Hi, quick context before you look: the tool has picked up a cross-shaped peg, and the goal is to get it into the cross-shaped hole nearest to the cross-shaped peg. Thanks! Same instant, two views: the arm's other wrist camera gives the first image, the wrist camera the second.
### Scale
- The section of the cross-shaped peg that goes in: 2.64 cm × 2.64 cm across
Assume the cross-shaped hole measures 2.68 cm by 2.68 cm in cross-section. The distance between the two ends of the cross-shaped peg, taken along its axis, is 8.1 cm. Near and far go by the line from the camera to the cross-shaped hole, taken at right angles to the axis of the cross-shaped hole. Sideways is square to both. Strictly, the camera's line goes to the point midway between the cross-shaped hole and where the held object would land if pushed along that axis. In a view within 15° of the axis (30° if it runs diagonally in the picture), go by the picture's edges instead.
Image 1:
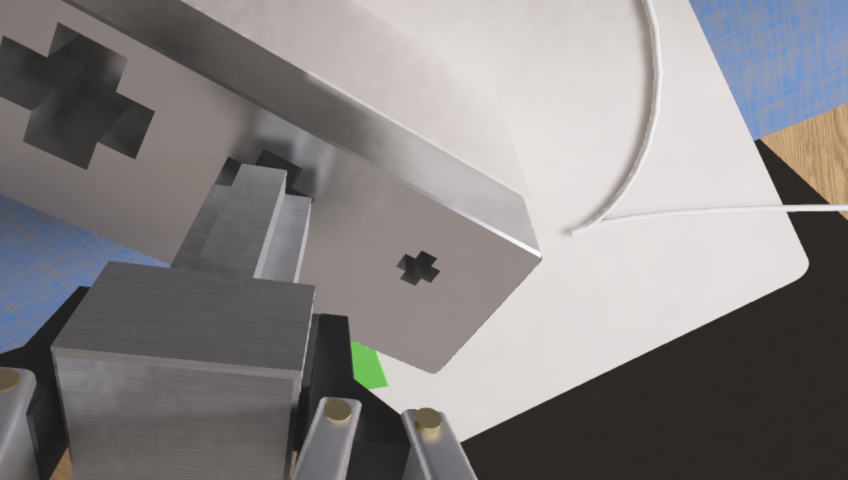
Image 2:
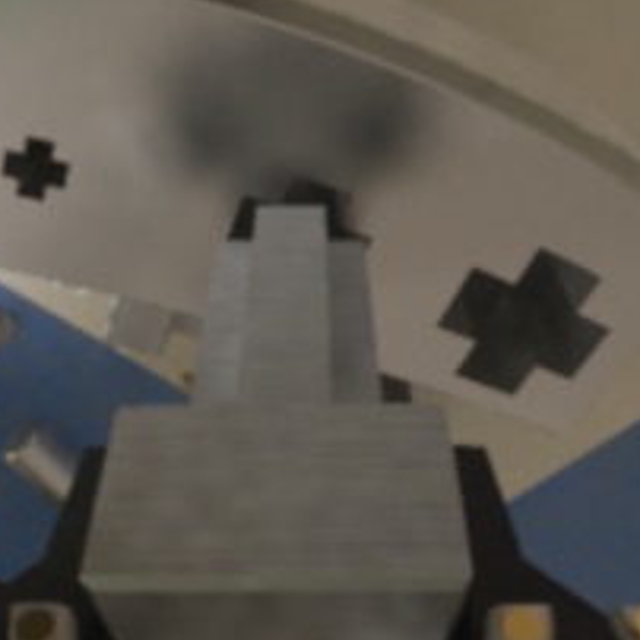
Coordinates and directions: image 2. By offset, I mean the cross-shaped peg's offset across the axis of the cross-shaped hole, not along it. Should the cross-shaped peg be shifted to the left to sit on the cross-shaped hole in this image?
No

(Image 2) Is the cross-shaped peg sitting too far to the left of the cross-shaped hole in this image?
Yes

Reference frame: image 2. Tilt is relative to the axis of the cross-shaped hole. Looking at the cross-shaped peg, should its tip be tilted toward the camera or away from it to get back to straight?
away

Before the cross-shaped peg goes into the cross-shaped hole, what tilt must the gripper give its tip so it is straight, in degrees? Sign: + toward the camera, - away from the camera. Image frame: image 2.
-3°

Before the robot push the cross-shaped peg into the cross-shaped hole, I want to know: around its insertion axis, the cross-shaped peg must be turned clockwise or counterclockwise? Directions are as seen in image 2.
Clockwise

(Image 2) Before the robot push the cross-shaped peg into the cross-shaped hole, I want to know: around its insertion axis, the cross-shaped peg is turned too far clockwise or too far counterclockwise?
Too far counterclockwise

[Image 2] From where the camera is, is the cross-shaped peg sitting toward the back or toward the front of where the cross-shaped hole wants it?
back

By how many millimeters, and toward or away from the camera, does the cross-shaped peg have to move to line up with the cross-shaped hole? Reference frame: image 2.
1 mm toward the camera.

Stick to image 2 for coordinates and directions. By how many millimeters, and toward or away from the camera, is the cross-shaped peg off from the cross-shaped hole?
1 mm away from the camera.
